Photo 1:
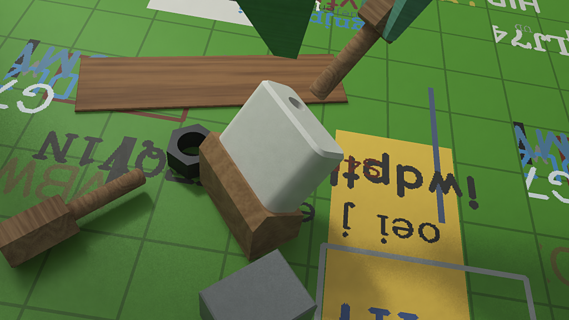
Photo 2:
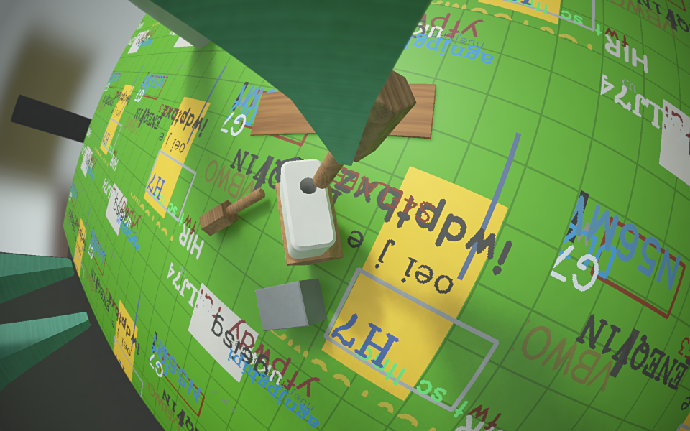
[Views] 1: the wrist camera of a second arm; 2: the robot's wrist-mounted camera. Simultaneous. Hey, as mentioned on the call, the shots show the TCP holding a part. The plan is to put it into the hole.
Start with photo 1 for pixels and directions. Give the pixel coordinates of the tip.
(315, 95)
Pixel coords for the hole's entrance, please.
(296, 103)
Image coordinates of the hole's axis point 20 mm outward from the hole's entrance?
(323, 71)
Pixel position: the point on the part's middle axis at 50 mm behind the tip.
(389, 10)
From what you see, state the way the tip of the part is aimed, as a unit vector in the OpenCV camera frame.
[-0.65, 0.72, 0.24]
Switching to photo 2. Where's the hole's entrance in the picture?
(308, 185)
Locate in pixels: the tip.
(320, 181)
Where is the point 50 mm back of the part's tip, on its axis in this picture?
(359, 123)
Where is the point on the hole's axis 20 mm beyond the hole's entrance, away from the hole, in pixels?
(313, 170)
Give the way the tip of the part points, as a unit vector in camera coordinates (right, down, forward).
[-0.36, 0.33, 0.87]
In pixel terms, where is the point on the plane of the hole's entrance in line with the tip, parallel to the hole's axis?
(318, 187)
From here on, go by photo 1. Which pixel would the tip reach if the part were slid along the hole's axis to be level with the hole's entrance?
(304, 107)
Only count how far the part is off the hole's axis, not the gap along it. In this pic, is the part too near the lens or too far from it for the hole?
Too far
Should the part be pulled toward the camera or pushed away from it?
pulled
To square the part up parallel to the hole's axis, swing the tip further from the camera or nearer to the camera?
Further
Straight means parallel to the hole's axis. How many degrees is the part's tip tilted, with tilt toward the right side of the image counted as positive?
-2°
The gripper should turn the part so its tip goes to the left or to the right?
So the tip goes to the right.
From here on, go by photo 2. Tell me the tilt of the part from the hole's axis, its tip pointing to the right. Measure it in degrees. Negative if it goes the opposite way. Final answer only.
-6
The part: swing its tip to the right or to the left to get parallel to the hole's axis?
Right
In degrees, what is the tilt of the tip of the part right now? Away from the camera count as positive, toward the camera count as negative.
-8°
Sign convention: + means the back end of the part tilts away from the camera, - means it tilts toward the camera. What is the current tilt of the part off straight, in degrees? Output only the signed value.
+8
